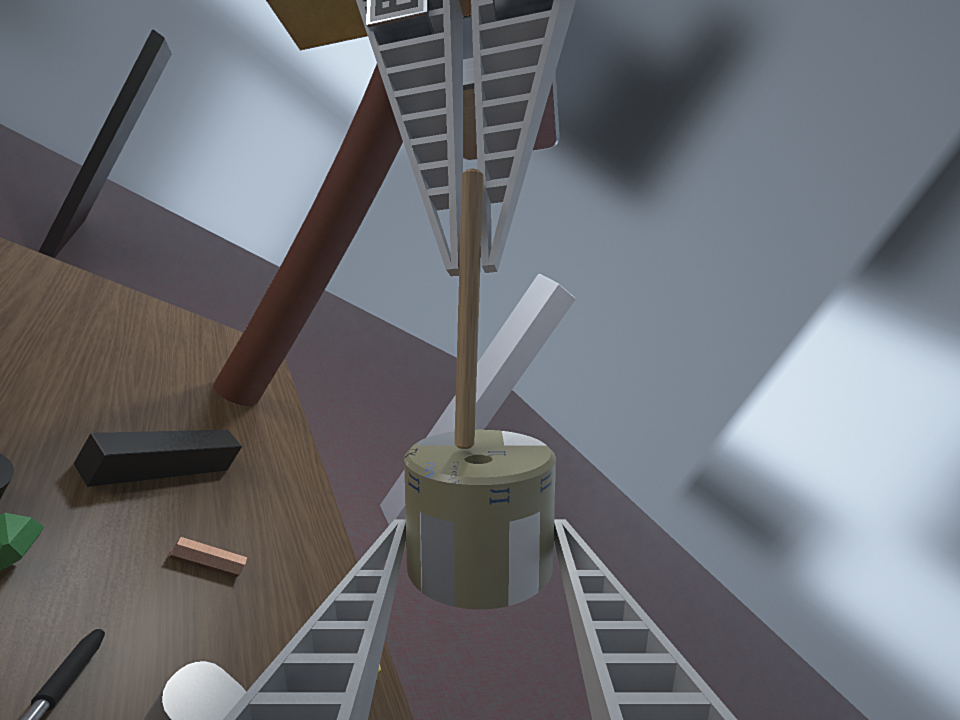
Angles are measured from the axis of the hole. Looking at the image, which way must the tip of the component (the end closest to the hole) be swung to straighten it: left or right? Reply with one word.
right

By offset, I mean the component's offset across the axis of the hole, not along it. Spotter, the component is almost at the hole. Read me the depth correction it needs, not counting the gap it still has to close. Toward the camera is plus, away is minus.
+5.7 mm

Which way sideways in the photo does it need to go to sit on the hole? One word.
right

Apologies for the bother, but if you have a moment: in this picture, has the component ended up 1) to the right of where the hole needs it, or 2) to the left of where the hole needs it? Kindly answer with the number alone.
2
